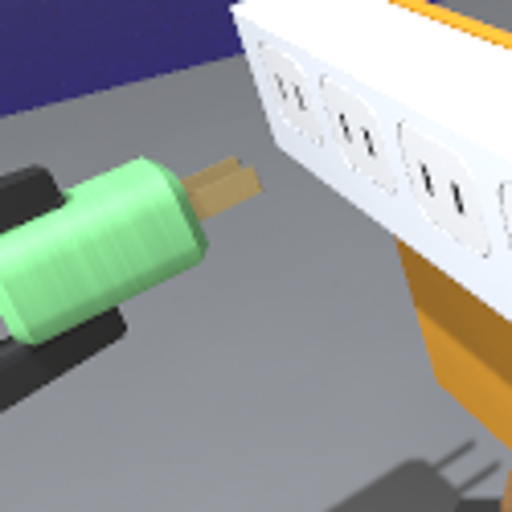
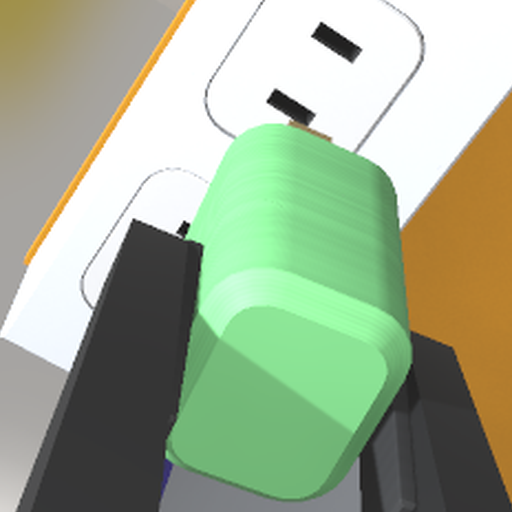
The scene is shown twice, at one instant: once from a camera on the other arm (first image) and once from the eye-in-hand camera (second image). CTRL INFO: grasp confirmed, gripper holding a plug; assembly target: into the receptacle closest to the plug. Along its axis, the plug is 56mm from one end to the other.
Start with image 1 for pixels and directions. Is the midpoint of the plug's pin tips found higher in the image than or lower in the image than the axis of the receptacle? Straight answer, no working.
Higher
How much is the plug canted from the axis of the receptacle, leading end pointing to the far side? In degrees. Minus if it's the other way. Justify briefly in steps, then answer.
If it were straight, the plug would be seen about 78° from end-on
It's seen about 79° from end-on
Its rear end leans 79 - 78 = 1° to the far side, so its leading end points to the near side
Final answer: -1
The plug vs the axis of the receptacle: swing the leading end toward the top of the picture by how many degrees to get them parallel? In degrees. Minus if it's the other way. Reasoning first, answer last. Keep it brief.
Leading end at (249, 172)
50 mm back along its center line: (21, 279)
If it were straight, that would be at (19, 274)
The difference has a component of 5.0 px toward the bottom of the picture
At about 4.9 px/mm, that's 5.0 / 4.9 = 1.0 mm
Its rear end leans asin(1.0 / 50) = 1° that way, so its leading end points toward the top of the picture
Final answer: -1
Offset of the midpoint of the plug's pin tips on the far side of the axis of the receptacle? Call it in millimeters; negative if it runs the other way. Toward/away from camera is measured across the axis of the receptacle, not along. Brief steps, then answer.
Image 1: leading end at (249, 172), receptacle at (356, 134)
Image 2: leading end at (289, 170), receptacle at (313, 76)
Let g be the gap along the axis, d the offset away from image 1's camera, and s the offset downward in image 1
s ≈ -2.1 mm
In image 1 it looks 25.3 mm out along the axis: 0.95 g + 0.3 d = 25.3
In image 2 it looks 13.0 mm out along the axis: 0.35 g + 0.93 d + 0.07 s = 13.0
Solving: g = 25.2 mm, d = 4.7 mm
Final answer: 4.7
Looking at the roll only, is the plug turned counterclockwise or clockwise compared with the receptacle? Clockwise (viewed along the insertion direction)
Counterclockwise
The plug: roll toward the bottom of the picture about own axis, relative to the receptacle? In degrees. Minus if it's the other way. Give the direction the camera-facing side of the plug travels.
-8
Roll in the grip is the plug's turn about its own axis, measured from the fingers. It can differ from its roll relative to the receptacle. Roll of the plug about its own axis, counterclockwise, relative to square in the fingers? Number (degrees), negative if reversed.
0
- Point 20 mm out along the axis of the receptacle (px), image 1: (278, 169)
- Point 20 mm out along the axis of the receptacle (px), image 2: (310, 127)
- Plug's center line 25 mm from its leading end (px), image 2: (285, 259)
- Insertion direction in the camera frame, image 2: [-0.02, -0.53, 0.84]
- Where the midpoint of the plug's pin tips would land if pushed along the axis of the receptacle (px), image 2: (296, 101)
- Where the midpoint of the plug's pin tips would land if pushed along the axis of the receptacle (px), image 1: (347, 129)
